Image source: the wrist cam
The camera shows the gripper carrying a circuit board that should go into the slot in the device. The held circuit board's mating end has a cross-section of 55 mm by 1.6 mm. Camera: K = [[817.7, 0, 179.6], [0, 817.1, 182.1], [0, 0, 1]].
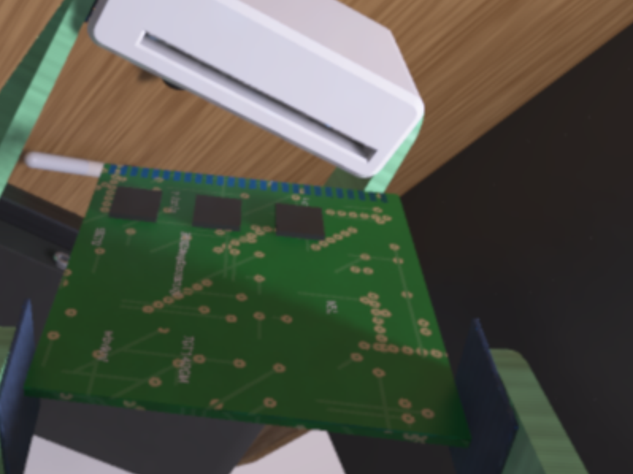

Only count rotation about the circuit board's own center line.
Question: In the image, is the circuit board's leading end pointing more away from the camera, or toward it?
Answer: Away
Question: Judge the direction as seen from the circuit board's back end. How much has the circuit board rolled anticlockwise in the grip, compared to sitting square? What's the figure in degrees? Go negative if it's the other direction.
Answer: -3
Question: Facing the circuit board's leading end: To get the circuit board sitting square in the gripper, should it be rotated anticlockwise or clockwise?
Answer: Clockwise
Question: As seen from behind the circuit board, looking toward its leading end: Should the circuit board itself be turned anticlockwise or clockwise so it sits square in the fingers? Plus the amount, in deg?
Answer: Anticlockwise, 3 degrees
